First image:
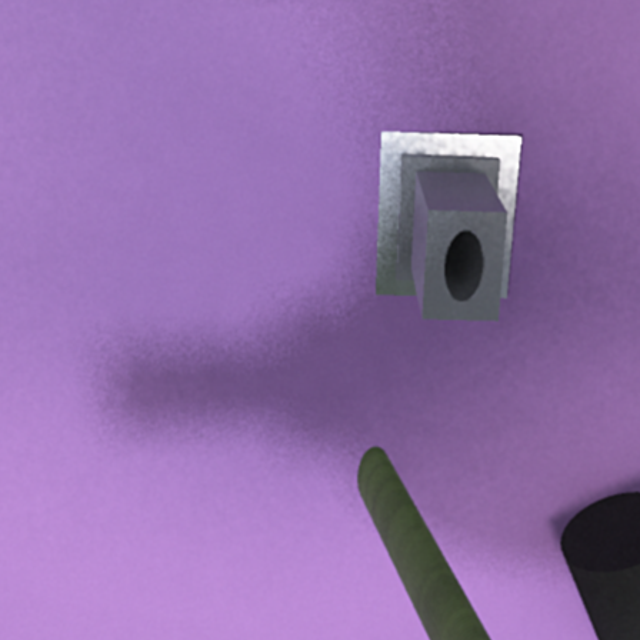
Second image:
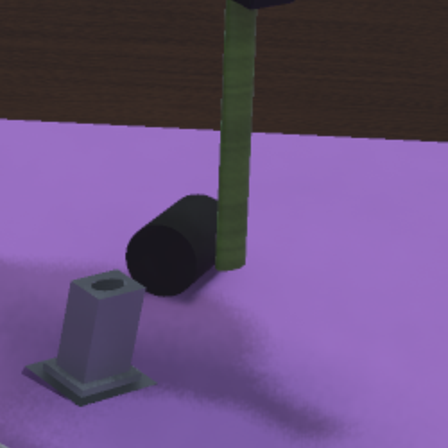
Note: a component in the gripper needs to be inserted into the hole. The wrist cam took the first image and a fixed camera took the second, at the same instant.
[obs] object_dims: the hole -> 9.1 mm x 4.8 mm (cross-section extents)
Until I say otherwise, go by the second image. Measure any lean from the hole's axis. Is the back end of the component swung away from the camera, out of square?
Yes

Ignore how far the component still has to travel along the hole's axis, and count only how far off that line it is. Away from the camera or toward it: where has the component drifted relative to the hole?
Away from it

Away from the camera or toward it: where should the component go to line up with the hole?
Toward it

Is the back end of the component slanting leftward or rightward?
It slants leftward.

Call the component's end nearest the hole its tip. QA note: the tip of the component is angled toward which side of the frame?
Right

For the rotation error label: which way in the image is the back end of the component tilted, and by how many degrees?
Left, 9°

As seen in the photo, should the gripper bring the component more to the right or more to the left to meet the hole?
It should bring it more to the left.

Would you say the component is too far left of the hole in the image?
No
